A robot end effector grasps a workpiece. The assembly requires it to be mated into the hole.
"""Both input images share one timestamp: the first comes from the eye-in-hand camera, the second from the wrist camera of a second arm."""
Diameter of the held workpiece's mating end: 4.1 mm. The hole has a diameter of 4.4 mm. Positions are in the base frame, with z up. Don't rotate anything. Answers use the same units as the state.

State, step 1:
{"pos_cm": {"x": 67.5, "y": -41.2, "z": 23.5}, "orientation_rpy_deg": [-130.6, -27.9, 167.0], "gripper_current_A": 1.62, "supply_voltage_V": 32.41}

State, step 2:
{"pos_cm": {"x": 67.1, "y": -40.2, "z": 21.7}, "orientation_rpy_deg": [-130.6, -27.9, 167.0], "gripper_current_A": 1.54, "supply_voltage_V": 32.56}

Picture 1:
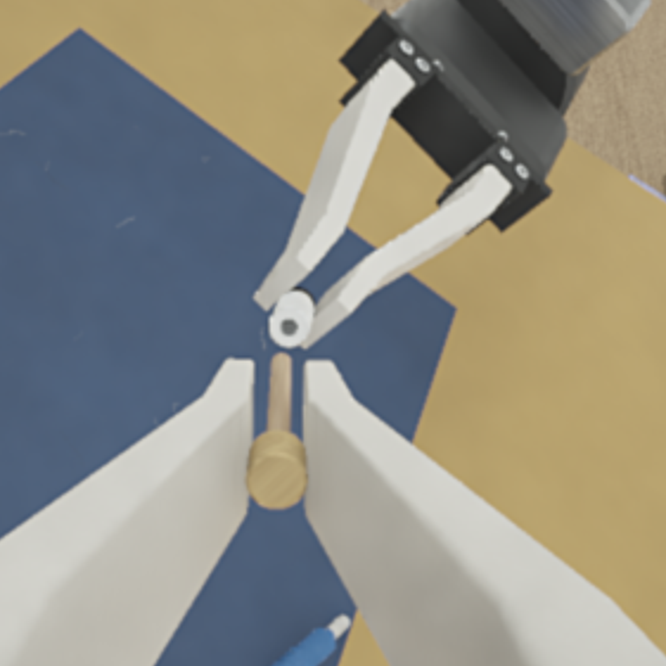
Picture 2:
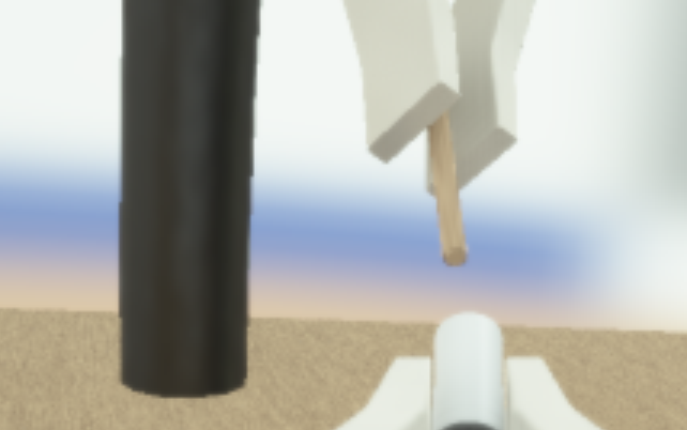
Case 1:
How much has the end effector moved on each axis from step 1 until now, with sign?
{"x": -0.4, "y": 1.0, "z": -1.8}
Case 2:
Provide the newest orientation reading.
[-130.6, -27.9, 167.0]
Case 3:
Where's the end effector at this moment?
{"x": 67.1, "y": -40.2, "z": 21.7}
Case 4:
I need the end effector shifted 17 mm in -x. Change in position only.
{"x": -1.7, "y": 0.0, "z": 0.0}
